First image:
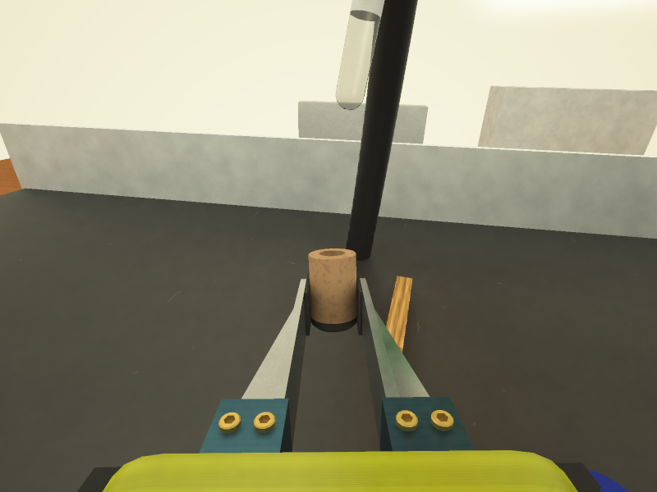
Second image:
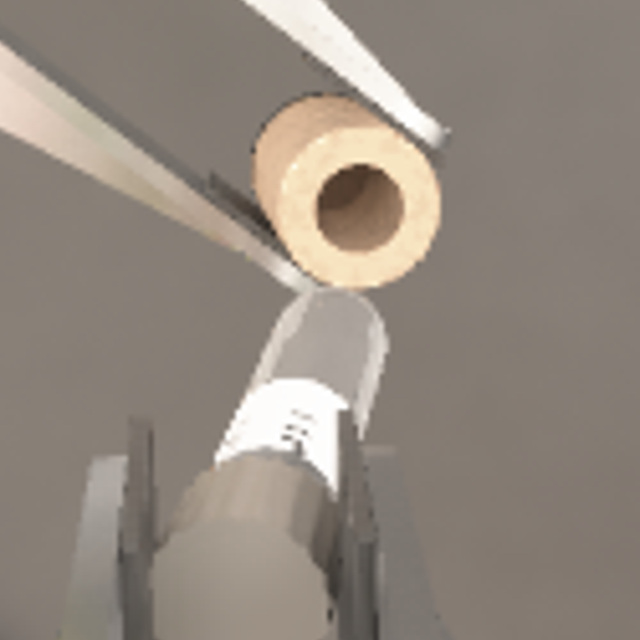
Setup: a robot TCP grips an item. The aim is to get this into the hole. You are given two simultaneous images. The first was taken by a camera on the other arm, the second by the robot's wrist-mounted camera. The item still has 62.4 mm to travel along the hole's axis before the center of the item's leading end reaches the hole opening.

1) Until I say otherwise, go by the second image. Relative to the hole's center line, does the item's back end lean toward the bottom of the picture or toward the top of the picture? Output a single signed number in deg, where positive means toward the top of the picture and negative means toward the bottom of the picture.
-4

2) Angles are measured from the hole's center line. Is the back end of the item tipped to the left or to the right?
left

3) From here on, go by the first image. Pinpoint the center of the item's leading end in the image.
[347, 109]

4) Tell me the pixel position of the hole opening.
[332, 253]

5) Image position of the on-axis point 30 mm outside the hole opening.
[330, 189]

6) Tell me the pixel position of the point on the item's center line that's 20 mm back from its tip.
[357, 55]

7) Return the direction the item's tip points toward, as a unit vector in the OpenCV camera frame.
[-0.19, 0.92, 0.35]

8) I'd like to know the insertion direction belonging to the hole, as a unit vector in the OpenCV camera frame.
[0.03, 0.98, 0.19]

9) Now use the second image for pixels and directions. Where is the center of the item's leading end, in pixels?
[336, 325]

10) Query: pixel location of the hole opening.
[359, 209]

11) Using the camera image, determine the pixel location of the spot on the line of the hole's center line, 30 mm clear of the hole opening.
[398, 256]

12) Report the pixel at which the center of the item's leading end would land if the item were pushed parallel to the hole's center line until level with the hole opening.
[267, 211]

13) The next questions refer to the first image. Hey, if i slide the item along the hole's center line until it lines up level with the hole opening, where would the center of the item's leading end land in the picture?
[349, 257]
